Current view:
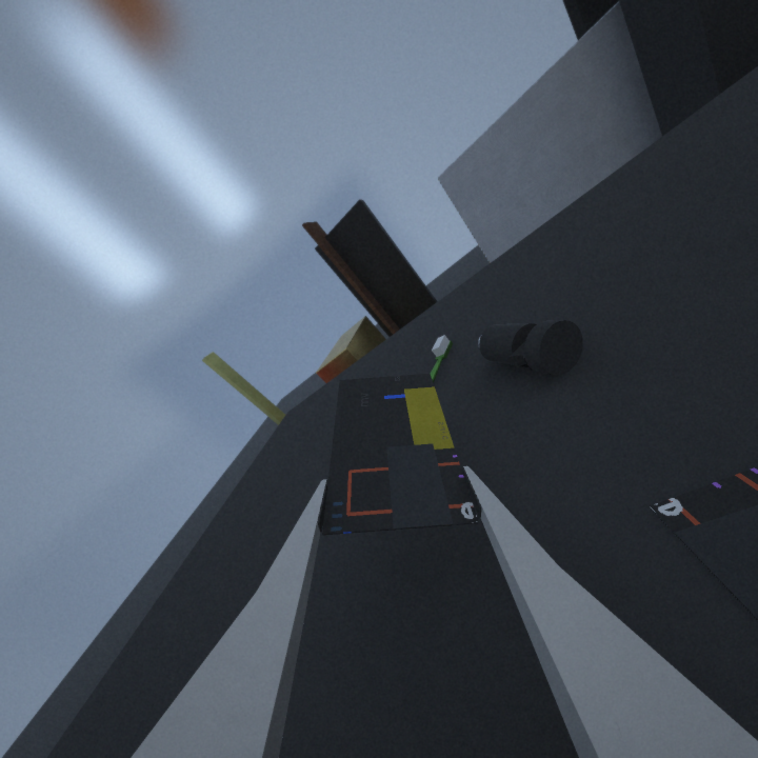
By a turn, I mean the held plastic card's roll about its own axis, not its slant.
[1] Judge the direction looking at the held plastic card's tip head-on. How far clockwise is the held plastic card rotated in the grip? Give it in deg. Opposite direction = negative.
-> -2
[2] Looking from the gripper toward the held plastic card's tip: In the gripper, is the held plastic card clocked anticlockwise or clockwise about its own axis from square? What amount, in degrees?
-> 2° clockwise
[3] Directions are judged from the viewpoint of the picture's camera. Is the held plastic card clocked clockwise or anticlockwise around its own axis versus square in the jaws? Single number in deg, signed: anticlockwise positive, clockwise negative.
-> -2
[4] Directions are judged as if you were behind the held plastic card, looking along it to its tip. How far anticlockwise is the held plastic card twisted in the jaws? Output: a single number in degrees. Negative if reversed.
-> -2
